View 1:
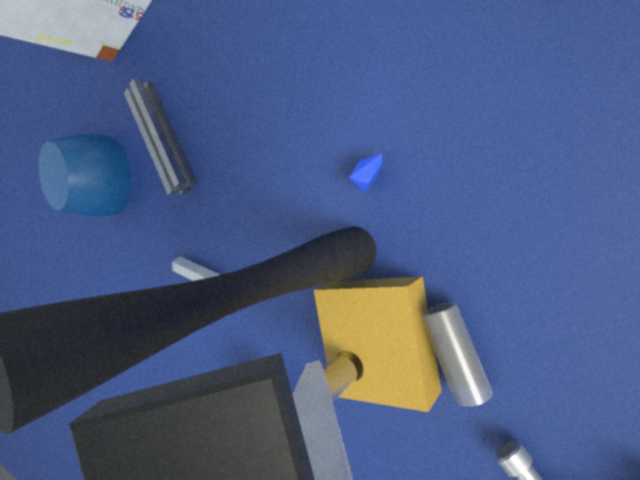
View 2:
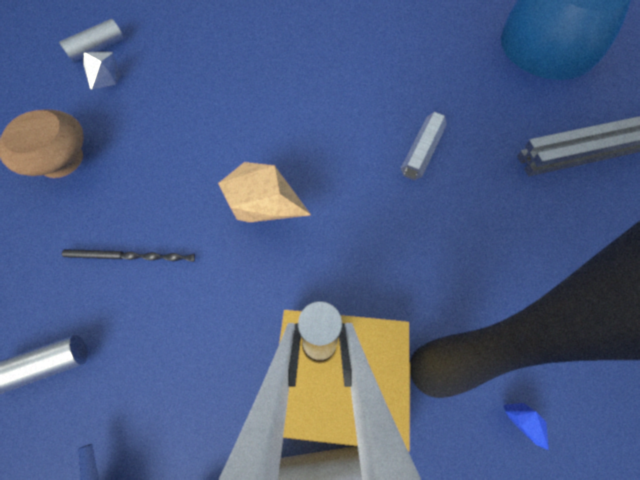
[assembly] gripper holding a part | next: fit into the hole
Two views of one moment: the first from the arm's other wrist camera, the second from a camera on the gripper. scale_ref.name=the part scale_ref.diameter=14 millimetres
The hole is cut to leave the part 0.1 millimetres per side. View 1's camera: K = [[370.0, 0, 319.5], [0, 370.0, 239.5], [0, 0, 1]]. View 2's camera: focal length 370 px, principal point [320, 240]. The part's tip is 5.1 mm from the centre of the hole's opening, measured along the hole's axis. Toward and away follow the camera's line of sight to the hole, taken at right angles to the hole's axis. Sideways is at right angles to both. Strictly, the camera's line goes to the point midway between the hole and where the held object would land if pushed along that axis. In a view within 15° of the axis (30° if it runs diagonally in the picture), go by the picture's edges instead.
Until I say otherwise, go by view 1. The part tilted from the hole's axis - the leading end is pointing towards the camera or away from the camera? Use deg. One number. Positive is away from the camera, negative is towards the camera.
0
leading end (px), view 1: [343, 370]
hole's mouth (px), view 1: [349, 365]
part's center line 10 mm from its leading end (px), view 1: [332, 379]
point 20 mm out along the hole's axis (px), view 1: [326, 385]
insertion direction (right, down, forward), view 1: [0.57, -0.15, 0.81]
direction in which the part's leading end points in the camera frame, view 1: [0.57, -0.15, 0.81]
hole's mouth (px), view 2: [319, 344]
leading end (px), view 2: [319, 342]
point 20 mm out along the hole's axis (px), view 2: [319, 335]
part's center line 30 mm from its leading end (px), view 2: [319, 327]
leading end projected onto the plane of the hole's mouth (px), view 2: [319, 344]
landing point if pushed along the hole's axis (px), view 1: [349, 365]
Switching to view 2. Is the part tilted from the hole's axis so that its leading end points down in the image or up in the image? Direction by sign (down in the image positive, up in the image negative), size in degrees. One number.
0
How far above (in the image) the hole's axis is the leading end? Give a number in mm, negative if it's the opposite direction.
0.0
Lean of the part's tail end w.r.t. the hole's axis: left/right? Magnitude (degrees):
0°
